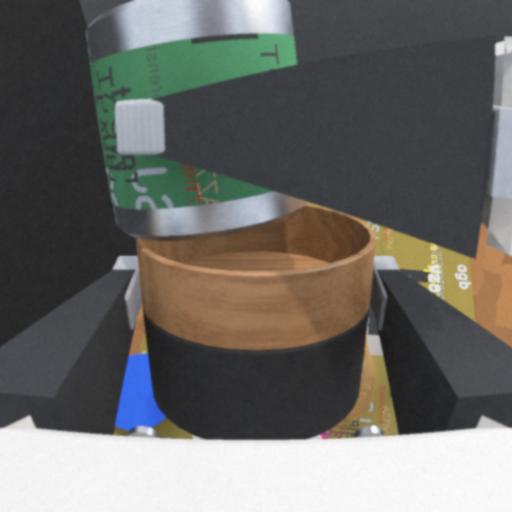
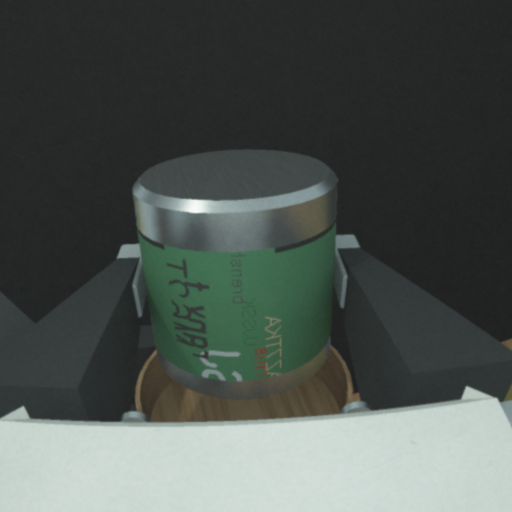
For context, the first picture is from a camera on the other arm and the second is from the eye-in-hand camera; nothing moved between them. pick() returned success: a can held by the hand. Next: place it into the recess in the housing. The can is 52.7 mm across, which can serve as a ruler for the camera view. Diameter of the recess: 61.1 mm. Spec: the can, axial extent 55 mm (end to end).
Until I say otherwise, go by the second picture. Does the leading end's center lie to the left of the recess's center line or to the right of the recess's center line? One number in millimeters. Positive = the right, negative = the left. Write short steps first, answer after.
Leading end at (243, 345), recess at (243, 382)
Gap along the axis ≈ 3.9 mm
Pushed straight in, it lands at (243, 355)
Its miss has a component of 1.4 px to the right
Scale that way ≈ 3.32 px/mm
Offset = 1.4 / 3.32 = 0.4 mm
Answer: 0.4

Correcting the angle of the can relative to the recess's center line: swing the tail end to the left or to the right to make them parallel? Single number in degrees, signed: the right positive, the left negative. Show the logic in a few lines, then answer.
Leading end at (243, 345)
50 mm back along its center line: (235, 188)
If it were straight, that would be at (236, 195)
The difference has a component of 1.3 px to the left
At about 3.93 px/mm, that's 1.3 / 3.93 = 0.3 mm
Its tail end leans asin(0.3 / 50) = 0° that way
Answer: 0

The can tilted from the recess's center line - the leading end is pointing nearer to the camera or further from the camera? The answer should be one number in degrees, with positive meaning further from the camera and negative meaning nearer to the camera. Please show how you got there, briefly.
If it were straight, the can would be seen about 47° from end-on
It's seen about 54° from end-on
Its tail end leans 54 - 47 = 7° further from the camera, so its leading end points nearer to the camera
Answer: -7

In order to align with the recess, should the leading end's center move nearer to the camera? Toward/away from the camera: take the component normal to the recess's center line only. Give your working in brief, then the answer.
The second picture: leading end at (243, 345), recess at (243, 382)
The first picture: leading end at (213, 212), recess at (256, 229)
Let g be the gap along the axis, d the offset away from the second picture's camera, and s the offset to the right in the second picture
s ≈ 0.4 mm
In the second picture it looks 11.2 mm out along the axis: 0.68 g + 0.73 d = 11.2
In the first picture it looks -11.5 mm across the axis (right is positive): -0.98 d + 0.19 s = -11.5
Solving: g = 3.8 mm, d = 11.8 mm
Answer: yes
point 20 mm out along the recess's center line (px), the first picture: (256, 154)
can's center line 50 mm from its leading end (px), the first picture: (189, 28)
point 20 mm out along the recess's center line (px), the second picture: (241, 331)
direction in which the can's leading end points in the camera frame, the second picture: [0.04, 0.91, 0.42]
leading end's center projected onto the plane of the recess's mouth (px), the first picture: (214, 226)

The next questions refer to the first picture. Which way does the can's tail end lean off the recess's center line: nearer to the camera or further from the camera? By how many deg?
further, 1 deg

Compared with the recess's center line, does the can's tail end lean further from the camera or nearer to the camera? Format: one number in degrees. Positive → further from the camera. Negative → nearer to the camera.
1
